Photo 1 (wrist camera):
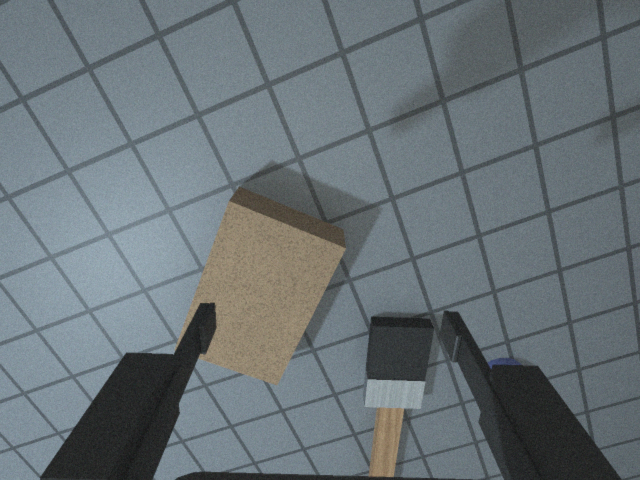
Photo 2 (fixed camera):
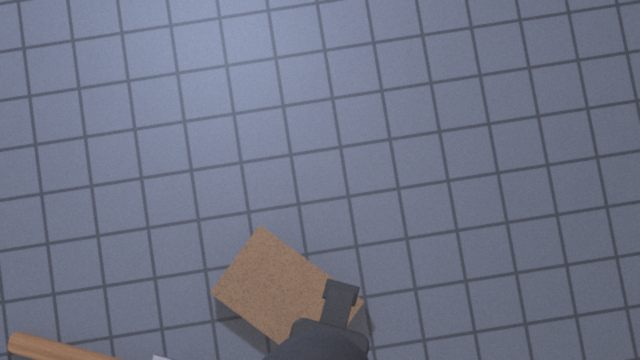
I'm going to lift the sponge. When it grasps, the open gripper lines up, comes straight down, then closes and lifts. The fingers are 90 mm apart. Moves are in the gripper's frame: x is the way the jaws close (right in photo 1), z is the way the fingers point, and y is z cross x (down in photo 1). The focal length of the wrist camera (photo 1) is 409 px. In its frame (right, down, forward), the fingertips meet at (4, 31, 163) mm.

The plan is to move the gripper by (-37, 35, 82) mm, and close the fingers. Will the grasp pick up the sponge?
Yes

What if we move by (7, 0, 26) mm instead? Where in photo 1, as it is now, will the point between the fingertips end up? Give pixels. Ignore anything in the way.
(343, 287)

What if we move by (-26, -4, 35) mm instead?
(274, 267)

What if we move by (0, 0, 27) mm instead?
(328, 286)

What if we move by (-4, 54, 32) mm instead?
(316, 373)

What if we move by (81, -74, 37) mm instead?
(530, 124)

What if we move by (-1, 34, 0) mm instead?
(322, 385)

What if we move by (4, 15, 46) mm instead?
(333, 293)

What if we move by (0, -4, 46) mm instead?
(327, 261)
